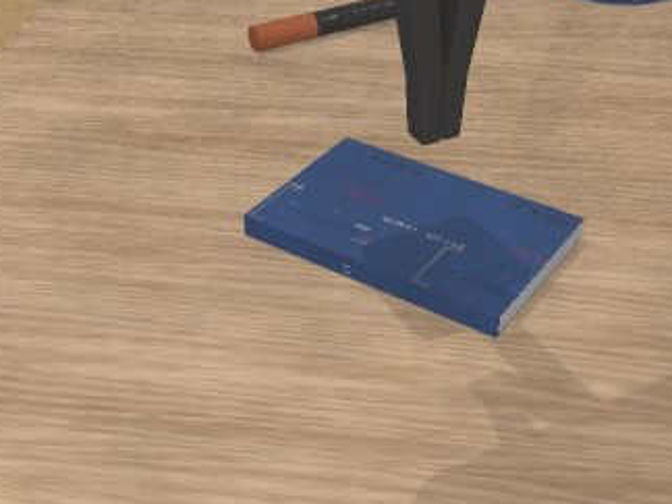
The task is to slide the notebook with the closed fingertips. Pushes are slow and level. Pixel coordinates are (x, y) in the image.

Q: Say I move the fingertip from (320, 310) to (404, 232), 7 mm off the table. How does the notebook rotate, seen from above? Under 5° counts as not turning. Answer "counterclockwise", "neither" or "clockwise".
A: neither
